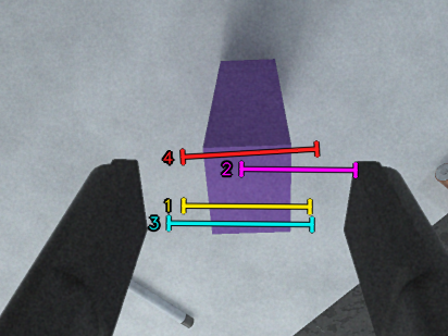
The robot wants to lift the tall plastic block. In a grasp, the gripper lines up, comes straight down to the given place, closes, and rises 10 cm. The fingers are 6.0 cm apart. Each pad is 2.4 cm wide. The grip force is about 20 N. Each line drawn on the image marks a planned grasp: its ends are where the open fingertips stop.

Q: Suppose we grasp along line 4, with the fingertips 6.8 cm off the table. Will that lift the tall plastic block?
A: Yes.
